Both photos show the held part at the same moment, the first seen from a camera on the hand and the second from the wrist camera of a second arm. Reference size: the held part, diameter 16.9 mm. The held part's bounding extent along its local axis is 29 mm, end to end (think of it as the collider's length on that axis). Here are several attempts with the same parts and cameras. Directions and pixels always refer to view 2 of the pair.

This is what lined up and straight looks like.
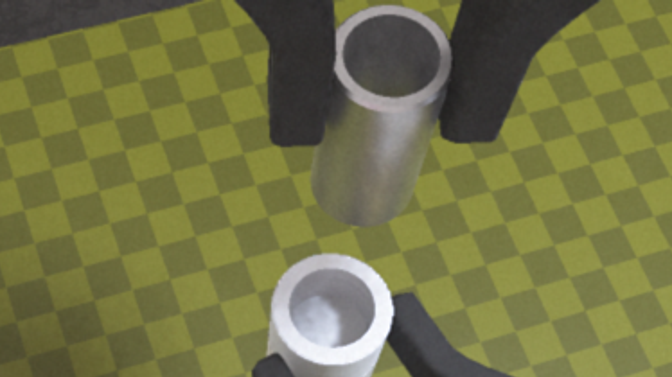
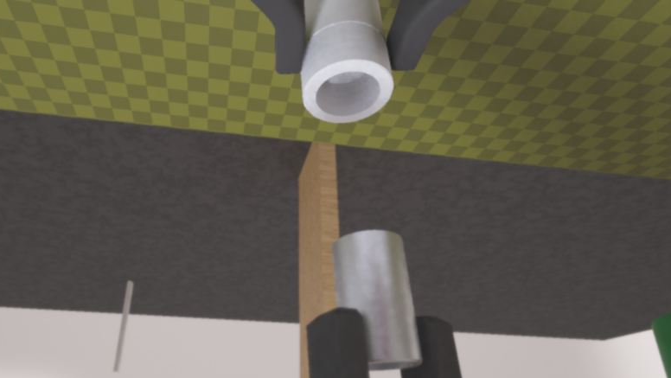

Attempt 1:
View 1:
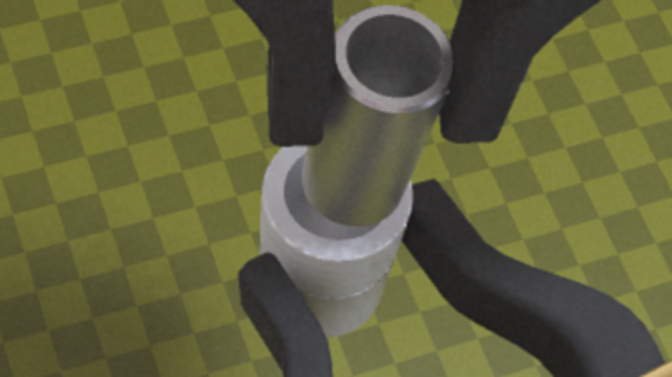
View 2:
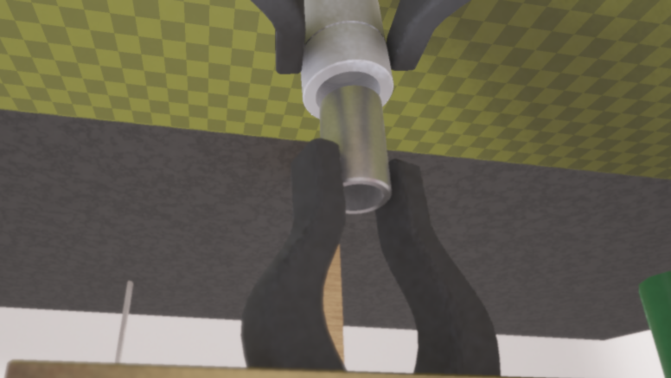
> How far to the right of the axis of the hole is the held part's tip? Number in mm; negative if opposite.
0.3
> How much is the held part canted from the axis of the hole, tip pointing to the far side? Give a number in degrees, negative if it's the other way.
2
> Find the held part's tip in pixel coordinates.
[350, 108]

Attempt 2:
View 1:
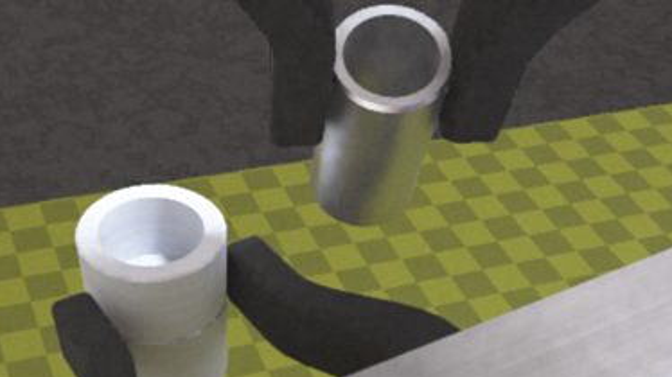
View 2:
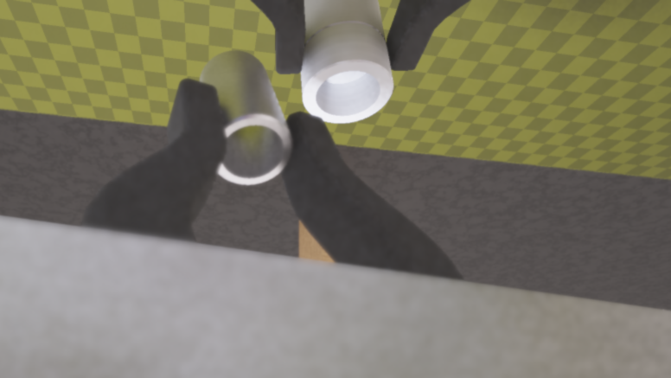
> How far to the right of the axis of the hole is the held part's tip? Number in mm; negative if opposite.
-29.6
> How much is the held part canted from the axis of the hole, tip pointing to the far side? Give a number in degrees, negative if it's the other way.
19
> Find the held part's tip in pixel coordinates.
[234, 84]
